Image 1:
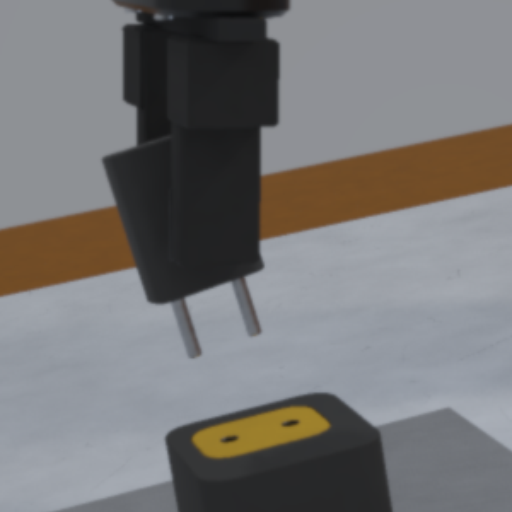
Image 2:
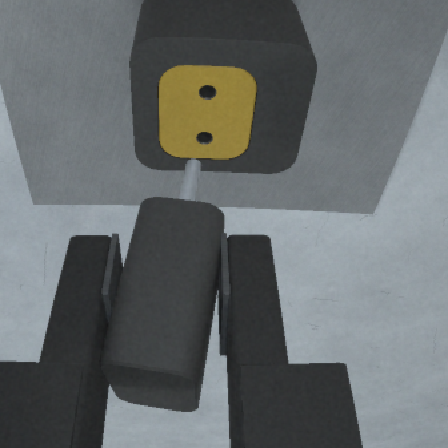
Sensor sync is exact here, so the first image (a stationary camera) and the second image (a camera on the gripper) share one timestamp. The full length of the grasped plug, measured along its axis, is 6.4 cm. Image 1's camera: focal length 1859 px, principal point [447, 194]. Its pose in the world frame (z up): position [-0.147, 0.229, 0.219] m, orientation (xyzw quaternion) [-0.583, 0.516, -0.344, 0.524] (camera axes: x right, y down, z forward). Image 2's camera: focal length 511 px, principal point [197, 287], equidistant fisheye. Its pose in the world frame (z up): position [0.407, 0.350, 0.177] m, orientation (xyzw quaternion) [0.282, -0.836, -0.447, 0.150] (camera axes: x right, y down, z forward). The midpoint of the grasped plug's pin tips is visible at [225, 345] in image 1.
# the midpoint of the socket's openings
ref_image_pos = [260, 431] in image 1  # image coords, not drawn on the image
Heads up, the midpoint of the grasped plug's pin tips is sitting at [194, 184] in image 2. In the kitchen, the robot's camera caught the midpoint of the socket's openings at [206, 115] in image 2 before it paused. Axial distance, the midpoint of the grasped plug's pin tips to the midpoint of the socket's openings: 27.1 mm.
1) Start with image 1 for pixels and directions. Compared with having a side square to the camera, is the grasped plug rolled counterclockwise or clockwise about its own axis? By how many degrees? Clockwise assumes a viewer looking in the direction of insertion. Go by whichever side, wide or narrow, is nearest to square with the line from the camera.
counterclockwise, 13°
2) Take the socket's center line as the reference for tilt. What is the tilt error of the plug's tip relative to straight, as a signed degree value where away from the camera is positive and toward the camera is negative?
-7°
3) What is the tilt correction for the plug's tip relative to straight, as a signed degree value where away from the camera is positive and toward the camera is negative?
+7°
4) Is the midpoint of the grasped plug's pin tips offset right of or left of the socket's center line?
left
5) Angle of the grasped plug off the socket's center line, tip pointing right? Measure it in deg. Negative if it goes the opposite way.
8
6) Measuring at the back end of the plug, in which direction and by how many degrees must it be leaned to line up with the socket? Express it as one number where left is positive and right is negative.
-8°
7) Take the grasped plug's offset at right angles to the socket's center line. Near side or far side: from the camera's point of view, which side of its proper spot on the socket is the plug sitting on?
Far side
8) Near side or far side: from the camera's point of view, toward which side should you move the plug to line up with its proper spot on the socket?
Near side
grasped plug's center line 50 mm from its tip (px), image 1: [174, 184]
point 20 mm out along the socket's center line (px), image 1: [249, 367]
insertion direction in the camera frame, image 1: [0.14, 0.97, 0.21]
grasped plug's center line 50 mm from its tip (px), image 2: [162, 339]
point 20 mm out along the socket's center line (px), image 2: [206, 155]
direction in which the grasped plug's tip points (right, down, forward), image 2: [0.16, -0.87, 0.46]
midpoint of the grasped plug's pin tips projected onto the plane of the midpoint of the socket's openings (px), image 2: [195, 127]
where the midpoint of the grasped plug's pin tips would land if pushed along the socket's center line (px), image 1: [240, 432]
